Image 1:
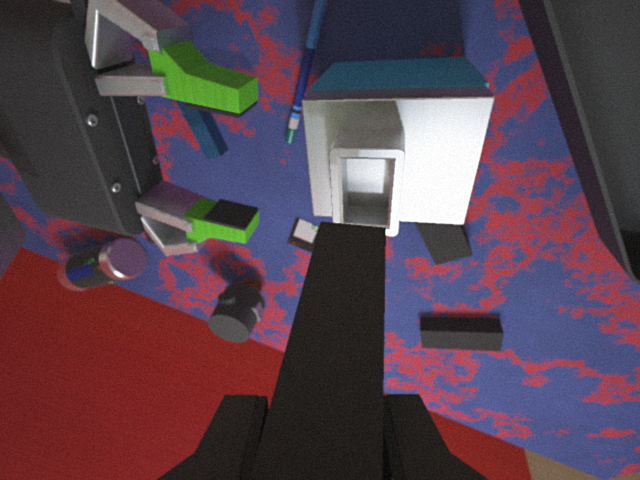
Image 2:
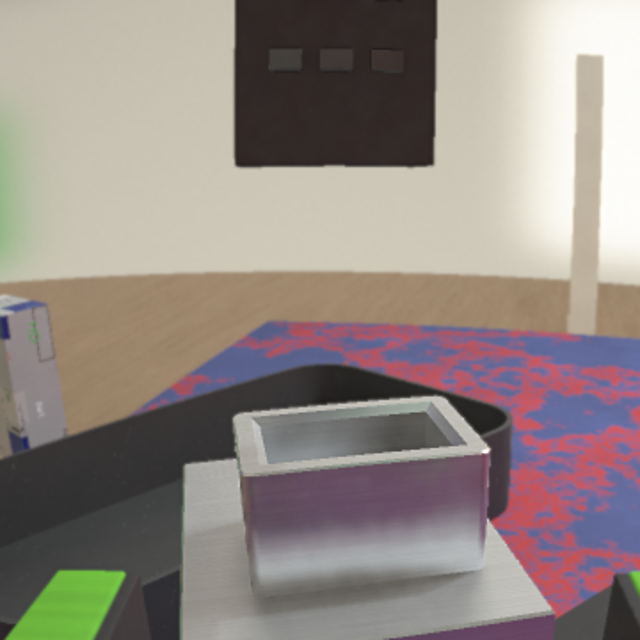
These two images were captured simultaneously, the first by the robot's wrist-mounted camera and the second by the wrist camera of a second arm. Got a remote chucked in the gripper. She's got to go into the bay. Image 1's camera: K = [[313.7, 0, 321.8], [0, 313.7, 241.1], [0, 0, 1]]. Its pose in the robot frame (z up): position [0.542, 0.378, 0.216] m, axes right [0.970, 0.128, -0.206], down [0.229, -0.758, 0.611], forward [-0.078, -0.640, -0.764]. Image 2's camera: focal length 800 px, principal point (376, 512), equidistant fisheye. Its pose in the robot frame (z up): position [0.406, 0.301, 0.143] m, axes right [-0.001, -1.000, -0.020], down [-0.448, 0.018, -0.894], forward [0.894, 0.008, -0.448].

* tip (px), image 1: (350, 261)
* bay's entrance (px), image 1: (365, 195)
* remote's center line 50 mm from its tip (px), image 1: (327, 425)
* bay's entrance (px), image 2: (353, 429)
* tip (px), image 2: (330, 165)
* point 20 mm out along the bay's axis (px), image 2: (350, 324)
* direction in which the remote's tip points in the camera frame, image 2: [-0.01, 0.92, 0.40]
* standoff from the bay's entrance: 48.2 mm
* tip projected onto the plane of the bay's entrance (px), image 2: (340, 431)
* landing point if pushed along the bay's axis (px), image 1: (364, 190)

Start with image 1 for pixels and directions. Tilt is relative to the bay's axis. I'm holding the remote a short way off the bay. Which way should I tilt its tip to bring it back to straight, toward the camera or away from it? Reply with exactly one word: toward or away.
away

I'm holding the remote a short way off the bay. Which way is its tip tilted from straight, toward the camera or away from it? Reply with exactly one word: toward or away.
toward

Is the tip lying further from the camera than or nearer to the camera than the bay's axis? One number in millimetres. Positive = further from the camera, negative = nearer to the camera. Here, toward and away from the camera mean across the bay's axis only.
-2.4

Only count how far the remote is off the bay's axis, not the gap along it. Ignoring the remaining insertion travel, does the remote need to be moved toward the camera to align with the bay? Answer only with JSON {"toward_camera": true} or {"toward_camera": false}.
{"toward_camera": false}

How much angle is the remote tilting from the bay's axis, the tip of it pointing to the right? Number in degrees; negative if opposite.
-2.8

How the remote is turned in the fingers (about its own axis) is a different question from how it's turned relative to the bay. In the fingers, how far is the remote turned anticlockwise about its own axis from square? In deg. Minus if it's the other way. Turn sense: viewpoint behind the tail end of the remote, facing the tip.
0.1

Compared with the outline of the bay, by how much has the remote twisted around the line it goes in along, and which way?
Clockwise, 4.3°.

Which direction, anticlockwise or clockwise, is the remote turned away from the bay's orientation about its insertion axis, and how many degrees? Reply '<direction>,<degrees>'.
clockwise,4.3

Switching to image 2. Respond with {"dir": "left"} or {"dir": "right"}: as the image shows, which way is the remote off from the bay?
{"dir": "left"}

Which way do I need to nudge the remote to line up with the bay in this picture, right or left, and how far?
Right, 2.4 mm

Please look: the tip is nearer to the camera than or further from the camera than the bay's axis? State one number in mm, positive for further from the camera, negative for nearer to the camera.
-0.6
